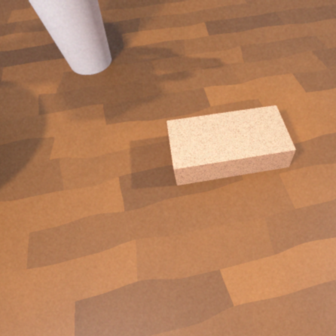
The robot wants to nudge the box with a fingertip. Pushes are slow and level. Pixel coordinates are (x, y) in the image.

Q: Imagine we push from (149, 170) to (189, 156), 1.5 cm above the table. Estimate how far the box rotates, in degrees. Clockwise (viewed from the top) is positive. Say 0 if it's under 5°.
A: 0

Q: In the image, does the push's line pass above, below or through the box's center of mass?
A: Through it

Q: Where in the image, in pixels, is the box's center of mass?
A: (228, 144)

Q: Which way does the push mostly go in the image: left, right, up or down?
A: right
